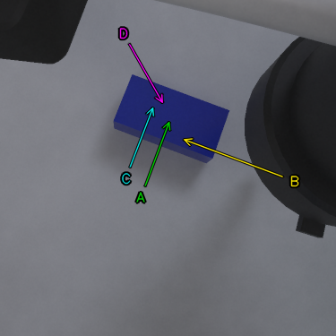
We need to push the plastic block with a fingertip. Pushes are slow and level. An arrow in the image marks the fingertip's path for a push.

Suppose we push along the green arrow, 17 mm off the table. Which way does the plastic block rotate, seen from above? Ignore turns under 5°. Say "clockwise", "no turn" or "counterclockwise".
no turn
